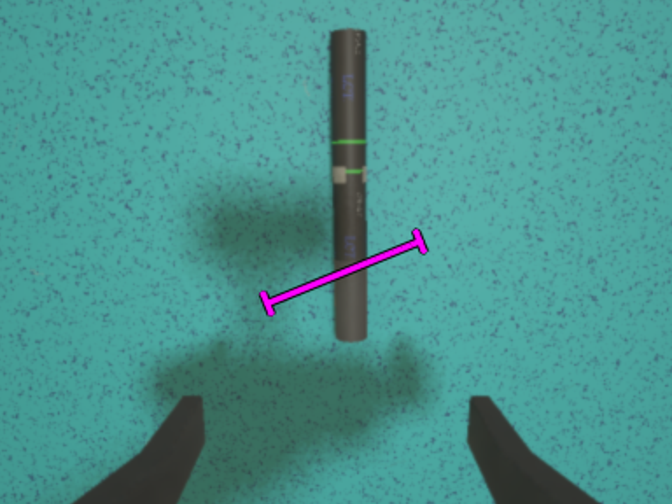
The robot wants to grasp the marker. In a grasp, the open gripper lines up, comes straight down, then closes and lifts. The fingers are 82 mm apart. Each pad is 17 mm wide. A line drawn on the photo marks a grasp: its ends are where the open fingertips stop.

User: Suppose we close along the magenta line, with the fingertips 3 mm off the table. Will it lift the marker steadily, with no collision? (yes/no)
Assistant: yes
